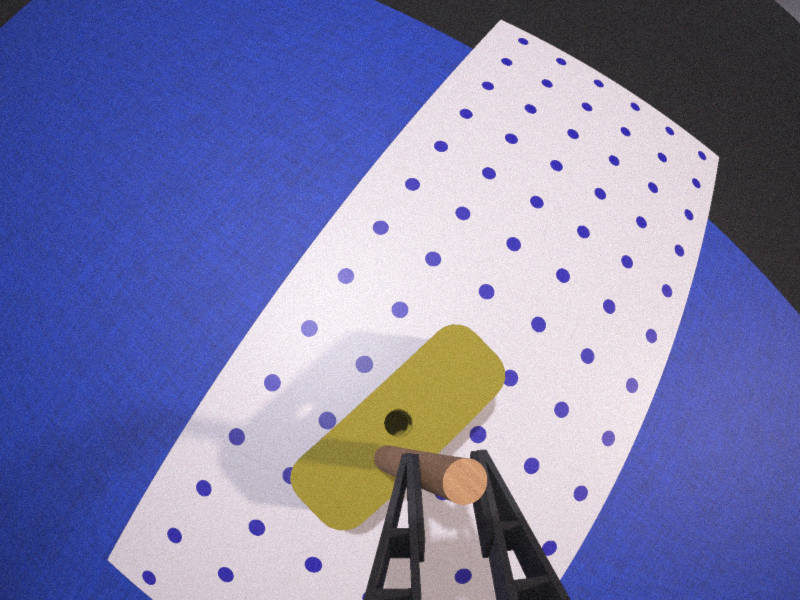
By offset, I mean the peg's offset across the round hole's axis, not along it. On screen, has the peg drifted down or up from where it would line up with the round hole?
Down
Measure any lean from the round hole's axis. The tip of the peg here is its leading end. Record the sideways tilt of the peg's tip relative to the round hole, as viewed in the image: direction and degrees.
Left, 11°
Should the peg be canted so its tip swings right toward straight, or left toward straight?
Right
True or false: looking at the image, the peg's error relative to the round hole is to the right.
False
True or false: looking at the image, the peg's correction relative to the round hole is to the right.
True
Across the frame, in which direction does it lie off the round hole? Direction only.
left
